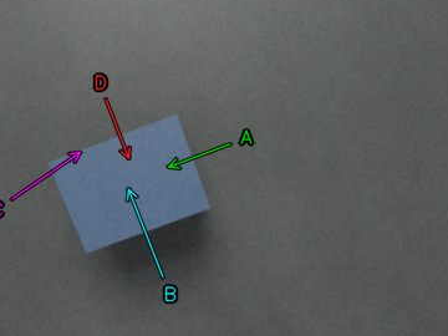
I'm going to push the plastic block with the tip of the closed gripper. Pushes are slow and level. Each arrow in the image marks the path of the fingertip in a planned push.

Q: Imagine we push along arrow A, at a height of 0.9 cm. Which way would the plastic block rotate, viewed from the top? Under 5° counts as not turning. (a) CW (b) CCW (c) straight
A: c
